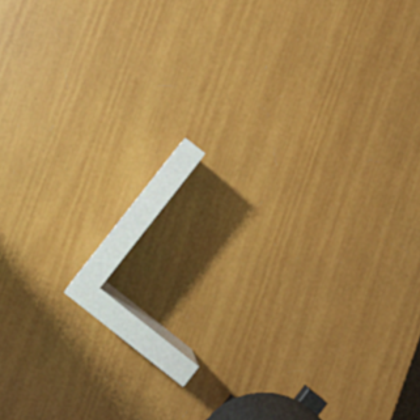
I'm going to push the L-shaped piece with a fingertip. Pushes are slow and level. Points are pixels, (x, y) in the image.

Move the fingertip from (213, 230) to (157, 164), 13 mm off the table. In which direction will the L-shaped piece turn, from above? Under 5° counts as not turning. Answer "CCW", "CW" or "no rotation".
CCW
